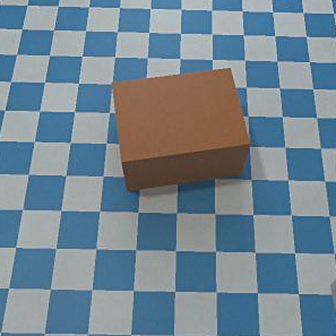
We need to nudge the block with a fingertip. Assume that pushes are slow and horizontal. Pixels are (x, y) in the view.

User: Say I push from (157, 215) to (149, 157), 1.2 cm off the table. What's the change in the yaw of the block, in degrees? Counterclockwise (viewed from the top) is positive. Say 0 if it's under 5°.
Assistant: -24
